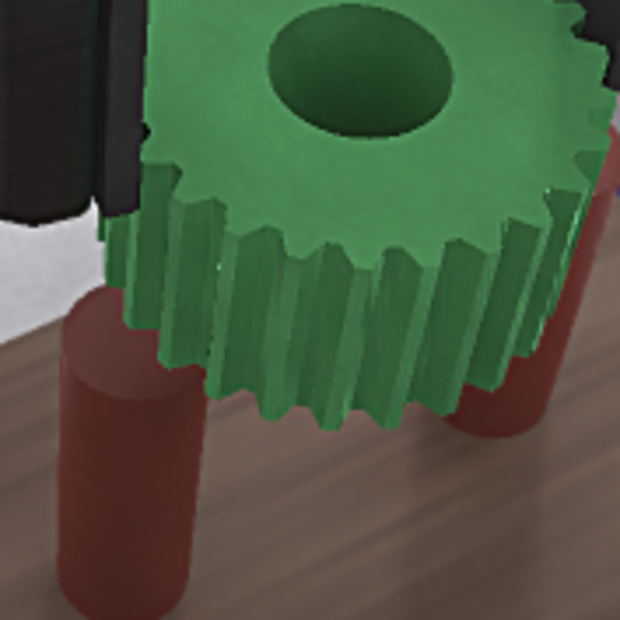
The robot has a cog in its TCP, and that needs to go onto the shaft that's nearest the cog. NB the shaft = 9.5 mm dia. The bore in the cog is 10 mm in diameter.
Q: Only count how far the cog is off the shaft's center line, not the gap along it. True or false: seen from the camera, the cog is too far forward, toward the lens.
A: False
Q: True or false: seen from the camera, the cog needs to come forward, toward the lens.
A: True
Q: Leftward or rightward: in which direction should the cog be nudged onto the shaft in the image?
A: Leftward
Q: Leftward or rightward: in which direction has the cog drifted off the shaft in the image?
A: Rightward
